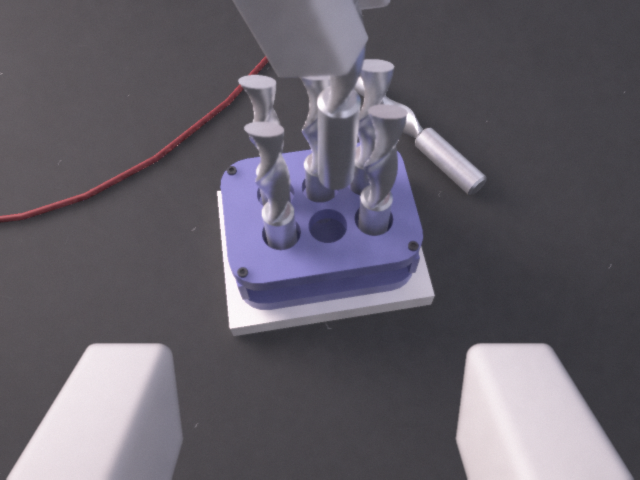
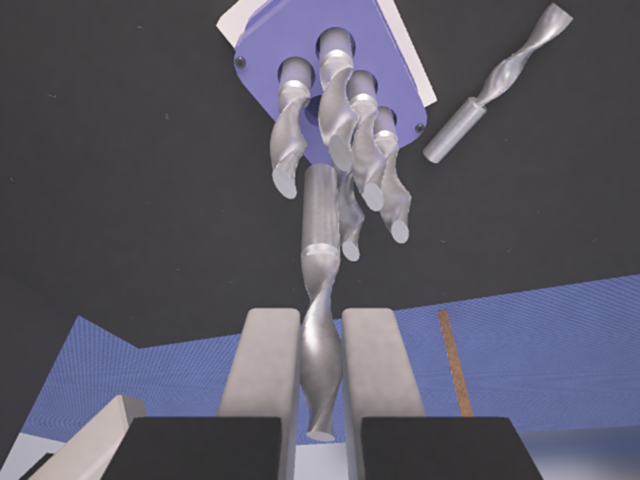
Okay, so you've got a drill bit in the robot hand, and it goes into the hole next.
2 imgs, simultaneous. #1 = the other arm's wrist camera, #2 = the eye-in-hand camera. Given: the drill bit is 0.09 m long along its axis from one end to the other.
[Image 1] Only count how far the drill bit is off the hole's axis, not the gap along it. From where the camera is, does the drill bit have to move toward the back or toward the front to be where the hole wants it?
back
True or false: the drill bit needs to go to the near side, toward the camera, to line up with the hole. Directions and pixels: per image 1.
False
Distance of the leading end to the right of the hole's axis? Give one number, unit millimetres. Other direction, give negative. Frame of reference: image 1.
+3.1
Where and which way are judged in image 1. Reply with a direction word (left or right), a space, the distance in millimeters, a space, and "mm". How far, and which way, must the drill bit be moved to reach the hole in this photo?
left 3.1 mm
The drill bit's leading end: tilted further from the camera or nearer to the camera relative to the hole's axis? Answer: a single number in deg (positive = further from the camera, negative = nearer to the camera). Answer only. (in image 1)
0
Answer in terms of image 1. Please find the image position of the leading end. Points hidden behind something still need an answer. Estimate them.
(335, 176)
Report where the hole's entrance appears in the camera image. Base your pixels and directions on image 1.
(327, 225)
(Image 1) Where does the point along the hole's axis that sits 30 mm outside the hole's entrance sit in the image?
(327, 186)
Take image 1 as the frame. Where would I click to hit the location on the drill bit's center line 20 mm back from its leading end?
(337, 141)
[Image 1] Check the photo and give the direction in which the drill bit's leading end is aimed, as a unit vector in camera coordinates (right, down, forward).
[0.00, 0.47, 0.88]
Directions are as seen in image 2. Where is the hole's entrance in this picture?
(322, 111)
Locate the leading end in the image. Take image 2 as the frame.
(320, 174)
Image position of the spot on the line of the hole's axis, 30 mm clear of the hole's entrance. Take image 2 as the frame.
(321, 152)
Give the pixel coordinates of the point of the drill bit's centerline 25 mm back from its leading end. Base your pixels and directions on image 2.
(320, 222)
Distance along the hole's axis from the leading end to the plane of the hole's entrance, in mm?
39.1 mm
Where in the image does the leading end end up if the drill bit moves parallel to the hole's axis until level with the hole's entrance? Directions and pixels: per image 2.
(321, 118)
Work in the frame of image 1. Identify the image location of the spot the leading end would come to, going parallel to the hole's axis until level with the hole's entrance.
(335, 229)
